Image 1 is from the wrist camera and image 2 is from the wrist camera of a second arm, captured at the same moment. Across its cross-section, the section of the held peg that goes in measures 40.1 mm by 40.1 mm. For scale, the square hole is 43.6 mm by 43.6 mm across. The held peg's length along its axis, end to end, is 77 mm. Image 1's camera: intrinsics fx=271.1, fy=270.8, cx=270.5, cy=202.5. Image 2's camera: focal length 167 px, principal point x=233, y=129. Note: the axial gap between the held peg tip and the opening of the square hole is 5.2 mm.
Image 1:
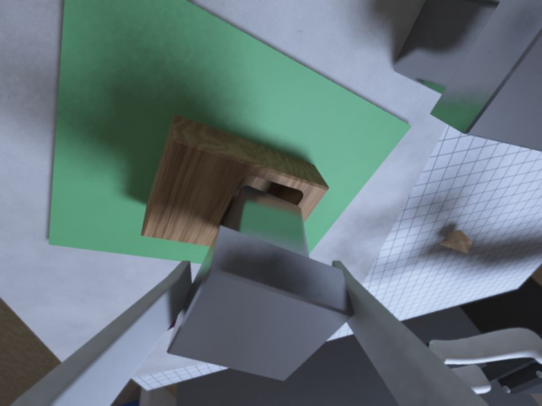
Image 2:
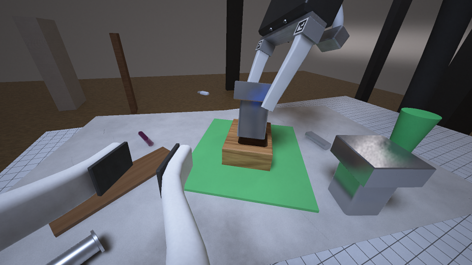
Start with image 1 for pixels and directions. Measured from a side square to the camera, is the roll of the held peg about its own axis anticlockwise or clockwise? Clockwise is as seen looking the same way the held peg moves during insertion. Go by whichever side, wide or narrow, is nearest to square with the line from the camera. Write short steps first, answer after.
Across its tip, its midline runs from x=231, y=209 to x=287, y=230
Square to the camera, that would run from x=229, y=218 to x=291, y=221
So it's rolled about 22° clockwise
Final answer: Clockwise
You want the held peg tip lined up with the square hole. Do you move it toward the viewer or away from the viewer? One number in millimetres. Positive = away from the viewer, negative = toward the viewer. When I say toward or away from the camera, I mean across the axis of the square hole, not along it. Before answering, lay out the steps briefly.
Image 1: tip at x=260, y=220, square hole at x=261, y=209
Image 2: tip at x=250, y=134, square hole at x=253, y=137
Let g be the gap along the axis, d the offset away from image 1's camera, and s the offset to the right in image 1
s ≈ -2.4 mm
In image 1 it looks 5.9 mm out along the axis: 0.68 g + 0.74 d + 0.01 s = 5.9
In image 2 it looks 4.4 mm out along the axis: 0.86 g - 0.32 d - 0.41 s = 4.4
Solving: g = 5.2 mm, d = 3.2 mm
Final answer: -3.2
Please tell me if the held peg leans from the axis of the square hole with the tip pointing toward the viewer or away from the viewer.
Away
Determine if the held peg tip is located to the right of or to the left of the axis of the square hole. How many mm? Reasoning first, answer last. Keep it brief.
Tip at x=260, y=220, square hole at x=261, y=209
Gap along the axis ≈ 5.2 mm
Pushed straight in, it lands at x=259, y=214
Its miss has a component of 3.8 px to the left
Scale that way ≈ 1.57 px/mm
Offset = 3.8 / 1.57 = 2.4 mm
Final answer: 2.4 mm left
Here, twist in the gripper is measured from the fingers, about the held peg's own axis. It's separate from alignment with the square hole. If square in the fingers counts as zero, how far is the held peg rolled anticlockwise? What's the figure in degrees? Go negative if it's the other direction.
-26
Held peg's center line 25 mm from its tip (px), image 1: x=259, y=247
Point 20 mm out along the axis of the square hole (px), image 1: x=268, y=232
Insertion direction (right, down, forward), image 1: [-0.22, -0.63, 0.74]
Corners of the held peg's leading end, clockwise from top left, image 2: x=239, y=130, x=263, y=133, x=264, y=140, x=237, y=136
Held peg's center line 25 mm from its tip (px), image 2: x=252, y=118
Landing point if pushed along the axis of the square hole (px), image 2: x=250, y=137
